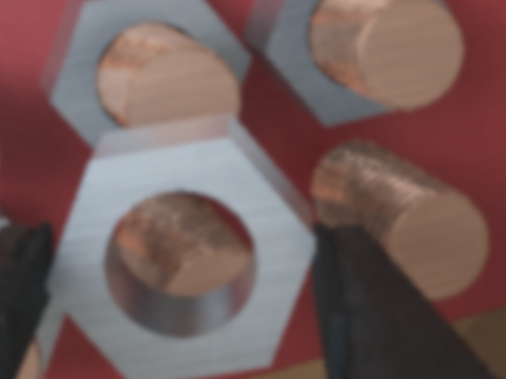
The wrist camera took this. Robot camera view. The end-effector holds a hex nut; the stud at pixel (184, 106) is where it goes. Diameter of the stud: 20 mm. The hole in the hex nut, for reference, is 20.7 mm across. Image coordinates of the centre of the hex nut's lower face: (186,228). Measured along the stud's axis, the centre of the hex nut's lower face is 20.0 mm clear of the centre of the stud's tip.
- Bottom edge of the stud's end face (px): (184,161)
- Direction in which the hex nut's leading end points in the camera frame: [0.00, -0.16, 0.99]
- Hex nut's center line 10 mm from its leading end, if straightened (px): (202,248)
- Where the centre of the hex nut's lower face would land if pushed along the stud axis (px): (157,192)
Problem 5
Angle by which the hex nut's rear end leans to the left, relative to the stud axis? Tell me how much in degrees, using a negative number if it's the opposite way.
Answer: 16
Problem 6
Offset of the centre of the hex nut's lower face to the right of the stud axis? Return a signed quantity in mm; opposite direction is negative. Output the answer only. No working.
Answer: -4.5
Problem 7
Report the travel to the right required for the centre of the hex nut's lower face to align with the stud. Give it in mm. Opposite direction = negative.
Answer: 4.5
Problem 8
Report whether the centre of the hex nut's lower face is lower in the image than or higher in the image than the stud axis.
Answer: Lower
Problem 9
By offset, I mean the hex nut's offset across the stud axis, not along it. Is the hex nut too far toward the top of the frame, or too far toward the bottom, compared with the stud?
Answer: Too far toward the bottom
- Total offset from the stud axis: 14.6 mm
